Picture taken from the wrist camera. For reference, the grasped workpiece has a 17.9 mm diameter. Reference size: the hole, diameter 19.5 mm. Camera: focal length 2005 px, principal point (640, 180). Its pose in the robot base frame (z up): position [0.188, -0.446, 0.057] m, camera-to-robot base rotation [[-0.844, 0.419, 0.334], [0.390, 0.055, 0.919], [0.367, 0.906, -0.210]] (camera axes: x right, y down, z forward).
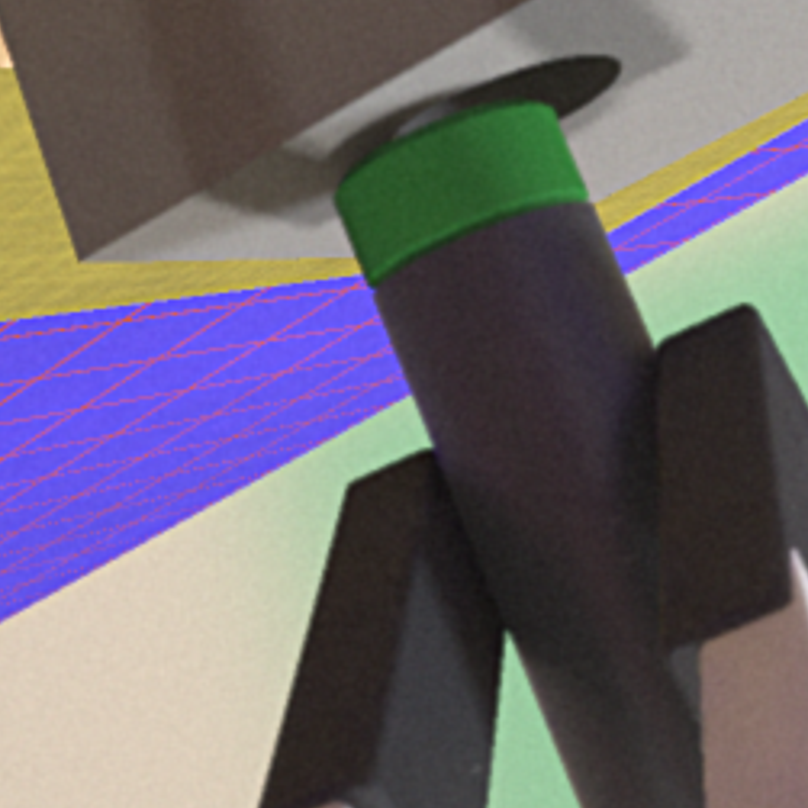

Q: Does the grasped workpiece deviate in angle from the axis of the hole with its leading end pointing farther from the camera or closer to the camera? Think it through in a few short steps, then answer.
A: If it were straight, the grasped workpiece would be seen about 75° from end-on
It's seen about 77° from end-on
Its rear end leans 77 - 75 = 2° farther from the camera, so its leading end points closer to the camera
Answer: closer
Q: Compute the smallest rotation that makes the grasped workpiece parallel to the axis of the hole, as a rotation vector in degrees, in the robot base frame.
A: [3, 1, 0]
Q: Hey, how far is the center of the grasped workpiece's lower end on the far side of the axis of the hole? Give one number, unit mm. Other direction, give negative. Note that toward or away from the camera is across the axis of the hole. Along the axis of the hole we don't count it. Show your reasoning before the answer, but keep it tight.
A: Leading end at (439, 145), hole at (504, 111)
Gap along the axis ≈ 1.5 mm
Pushed straight in, it lands at (432, 128)
Its miss has a component of 9.9 px closer to the camera
Scale that way ≈ 3.51 px/mm
Offset = 9.9 / 3.51 = 2.8 mm
Answer: -2.8
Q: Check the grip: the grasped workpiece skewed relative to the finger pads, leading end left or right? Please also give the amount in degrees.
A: 0 degrees
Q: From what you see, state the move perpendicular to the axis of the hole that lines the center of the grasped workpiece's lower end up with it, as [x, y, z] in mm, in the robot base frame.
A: [-4.0, 4.9, 0.0]
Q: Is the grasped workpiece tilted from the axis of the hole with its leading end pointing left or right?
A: left
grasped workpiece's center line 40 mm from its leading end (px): (649, 645)
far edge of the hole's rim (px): (514, 141)
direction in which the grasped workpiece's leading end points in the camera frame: [-0.39, -0.90, 0.17]
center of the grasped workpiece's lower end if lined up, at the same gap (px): (511, 128)
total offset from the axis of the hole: 6.3 mm
